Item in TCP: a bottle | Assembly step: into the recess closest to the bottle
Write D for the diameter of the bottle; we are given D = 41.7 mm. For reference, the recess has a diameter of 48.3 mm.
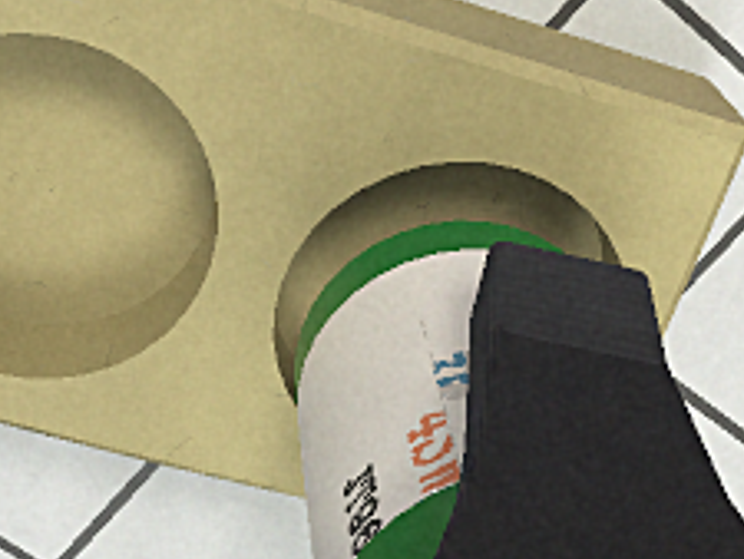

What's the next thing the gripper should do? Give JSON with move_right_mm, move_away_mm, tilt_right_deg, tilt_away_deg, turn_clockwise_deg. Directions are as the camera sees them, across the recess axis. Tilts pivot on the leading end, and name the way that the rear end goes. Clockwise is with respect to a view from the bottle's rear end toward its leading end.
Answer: {"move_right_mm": 1.2, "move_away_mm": -0.7, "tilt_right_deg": 0, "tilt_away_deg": 0, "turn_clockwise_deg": 0}
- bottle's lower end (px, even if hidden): x=453, y=359
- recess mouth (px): x=453, y=328
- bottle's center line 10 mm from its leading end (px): x=464, y=398
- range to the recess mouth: 20.4 cm
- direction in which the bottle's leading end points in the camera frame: [-0.17, -0.32, 0.93]
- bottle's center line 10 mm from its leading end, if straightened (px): x=465, y=398
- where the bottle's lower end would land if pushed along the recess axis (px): x=446, y=334
